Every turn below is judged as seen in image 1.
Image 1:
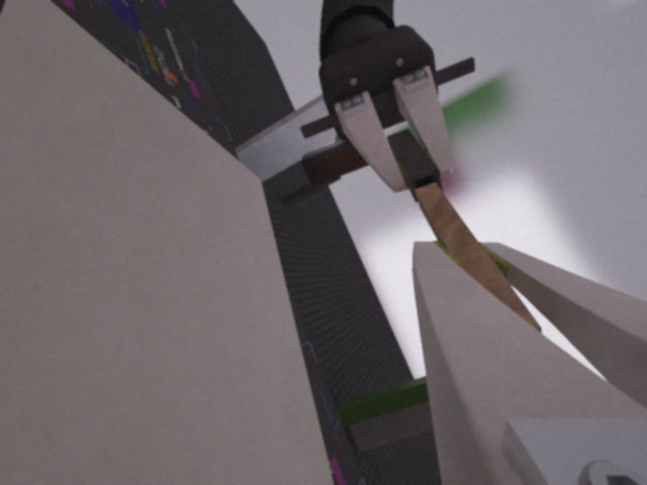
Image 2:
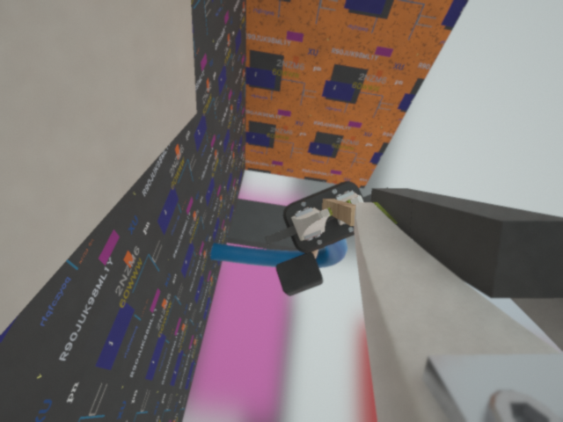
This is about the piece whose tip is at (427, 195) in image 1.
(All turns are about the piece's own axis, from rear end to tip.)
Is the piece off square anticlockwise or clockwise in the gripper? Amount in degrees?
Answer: Anticlockwise, 23°
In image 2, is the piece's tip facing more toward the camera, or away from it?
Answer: Toward
